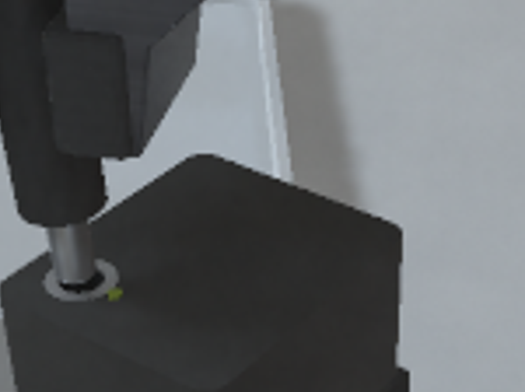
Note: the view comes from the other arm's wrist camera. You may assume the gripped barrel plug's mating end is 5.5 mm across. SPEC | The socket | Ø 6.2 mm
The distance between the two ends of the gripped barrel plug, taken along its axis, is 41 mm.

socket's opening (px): [81, 279]
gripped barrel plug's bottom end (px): [76, 276]
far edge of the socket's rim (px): [79, 266]
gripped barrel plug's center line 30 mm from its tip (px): [35, 61]
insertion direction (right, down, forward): [0.01, 0.75, 0.67]
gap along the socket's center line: 2.1 mm
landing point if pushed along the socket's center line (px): [78, 289]
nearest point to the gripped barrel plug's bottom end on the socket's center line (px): [79, 266]

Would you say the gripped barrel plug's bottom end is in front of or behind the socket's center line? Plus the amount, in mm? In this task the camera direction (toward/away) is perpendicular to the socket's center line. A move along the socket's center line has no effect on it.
in front, 2.1 mm

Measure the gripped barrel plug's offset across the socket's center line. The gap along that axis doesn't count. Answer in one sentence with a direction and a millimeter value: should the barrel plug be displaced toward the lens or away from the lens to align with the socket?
It should be displaced 2.1 mm away from the lens.

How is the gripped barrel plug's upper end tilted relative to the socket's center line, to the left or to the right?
left

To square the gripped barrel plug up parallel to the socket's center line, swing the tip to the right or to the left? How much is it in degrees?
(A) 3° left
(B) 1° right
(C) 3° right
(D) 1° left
A
